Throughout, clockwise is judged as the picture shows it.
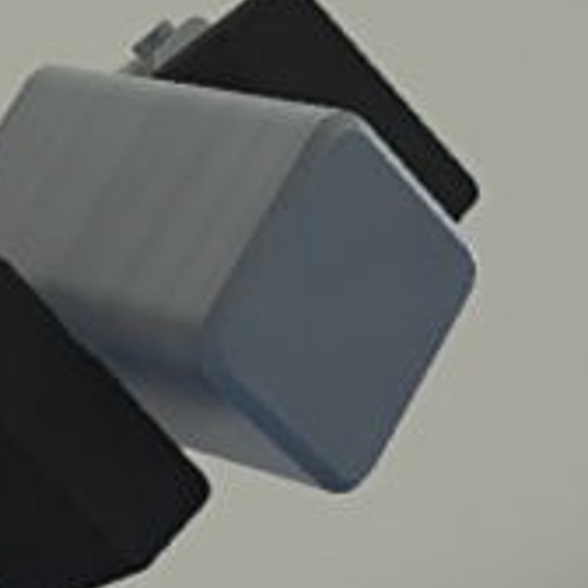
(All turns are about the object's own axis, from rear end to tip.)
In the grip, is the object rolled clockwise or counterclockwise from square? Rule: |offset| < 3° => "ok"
Counterclockwise

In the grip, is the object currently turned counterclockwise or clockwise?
Counterclockwise
